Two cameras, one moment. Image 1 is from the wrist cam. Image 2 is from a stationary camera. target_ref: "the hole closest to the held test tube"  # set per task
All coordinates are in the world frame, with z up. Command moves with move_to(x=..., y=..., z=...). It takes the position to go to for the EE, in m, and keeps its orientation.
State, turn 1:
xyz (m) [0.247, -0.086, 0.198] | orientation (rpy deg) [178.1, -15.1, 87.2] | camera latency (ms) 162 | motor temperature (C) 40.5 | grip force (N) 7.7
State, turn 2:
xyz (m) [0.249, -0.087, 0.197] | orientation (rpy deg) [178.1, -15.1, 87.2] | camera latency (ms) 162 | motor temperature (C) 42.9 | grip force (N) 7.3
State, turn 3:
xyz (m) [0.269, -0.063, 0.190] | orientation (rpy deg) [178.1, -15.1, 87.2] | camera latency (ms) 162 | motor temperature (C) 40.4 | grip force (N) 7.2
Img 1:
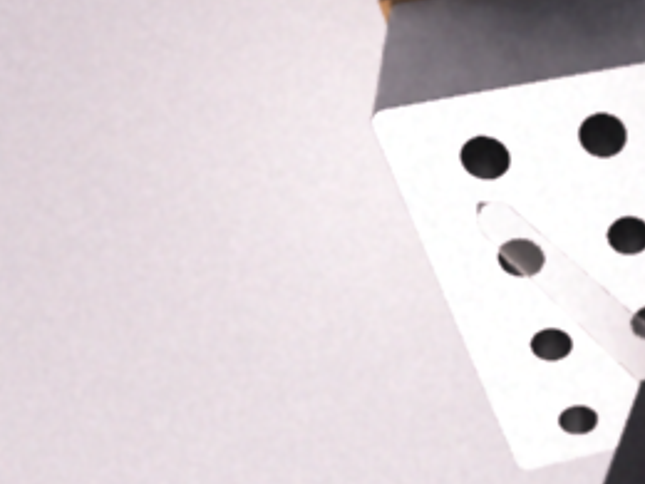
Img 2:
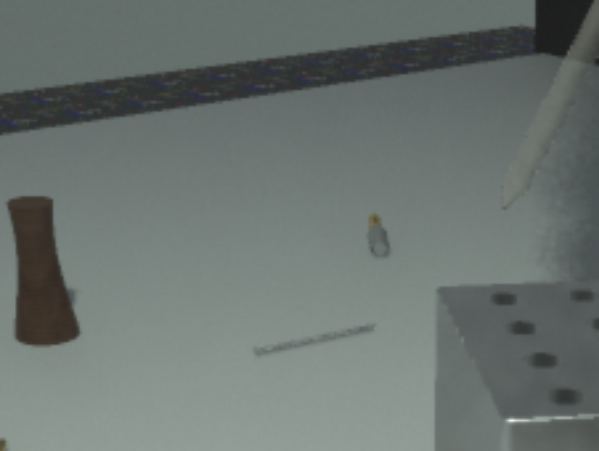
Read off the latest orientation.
[178.1, -15.1, 87.2]
